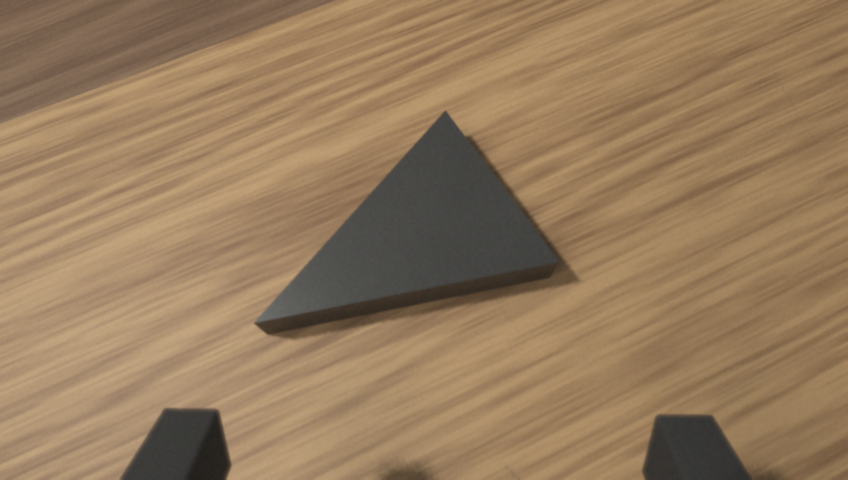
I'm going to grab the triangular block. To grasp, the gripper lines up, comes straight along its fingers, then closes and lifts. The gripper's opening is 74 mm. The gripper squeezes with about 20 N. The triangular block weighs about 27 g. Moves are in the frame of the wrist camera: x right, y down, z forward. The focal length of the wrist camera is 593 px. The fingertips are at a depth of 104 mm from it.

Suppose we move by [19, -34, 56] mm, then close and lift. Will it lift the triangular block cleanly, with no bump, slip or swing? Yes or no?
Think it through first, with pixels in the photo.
Open fingertips: [365, 245] and [640, 247]
Their height above the table: 13 mm
Way in: a finger hits the triangular block at [360, 285].
Answer: No
